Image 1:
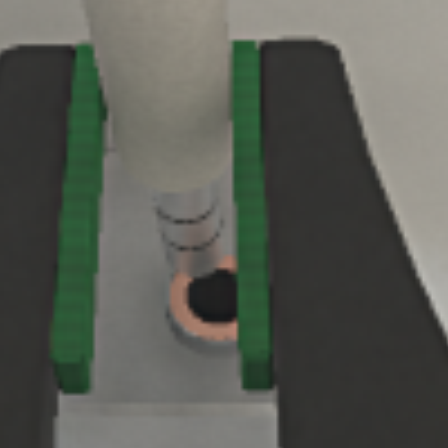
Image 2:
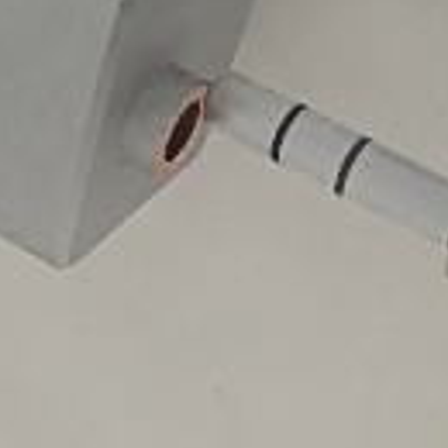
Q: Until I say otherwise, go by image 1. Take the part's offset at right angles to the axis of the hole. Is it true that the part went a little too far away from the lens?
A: Yes

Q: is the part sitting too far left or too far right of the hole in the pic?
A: too far left

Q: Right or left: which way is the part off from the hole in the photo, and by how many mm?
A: Left, 2.6 mm

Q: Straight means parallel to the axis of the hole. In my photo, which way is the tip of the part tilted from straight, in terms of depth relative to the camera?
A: Away from the camera

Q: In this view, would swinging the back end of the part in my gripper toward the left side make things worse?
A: Yes
